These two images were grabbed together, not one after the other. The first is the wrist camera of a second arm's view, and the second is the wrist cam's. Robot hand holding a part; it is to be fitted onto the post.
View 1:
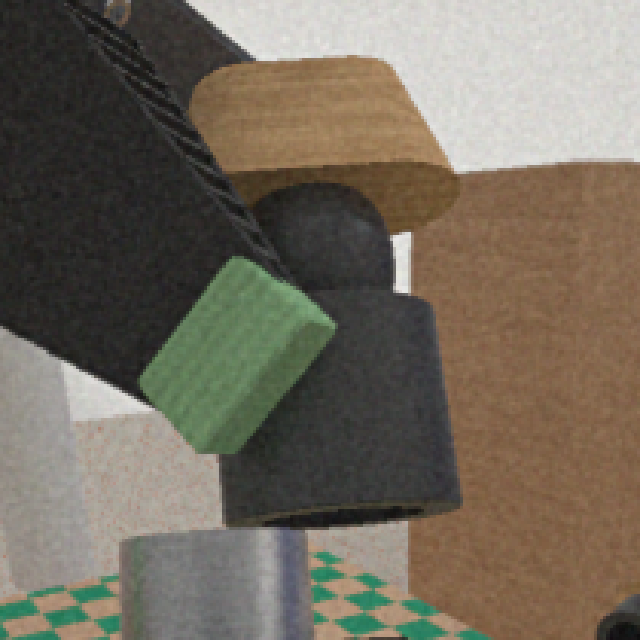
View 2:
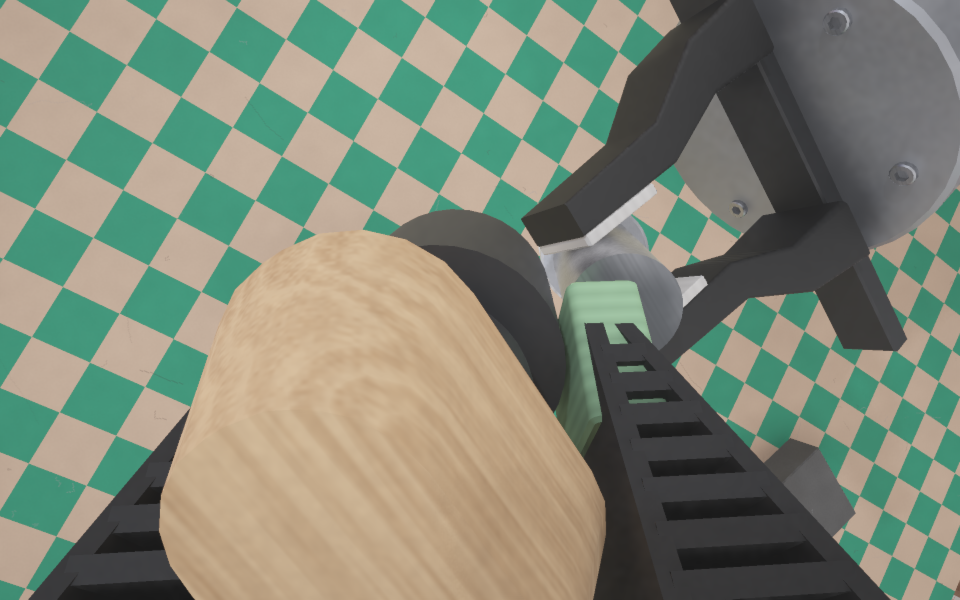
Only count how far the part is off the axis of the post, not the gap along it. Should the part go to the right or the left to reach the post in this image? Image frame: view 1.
The left
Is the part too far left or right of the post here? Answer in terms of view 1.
right
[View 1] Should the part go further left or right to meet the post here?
left
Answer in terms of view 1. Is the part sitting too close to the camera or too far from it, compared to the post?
Too far
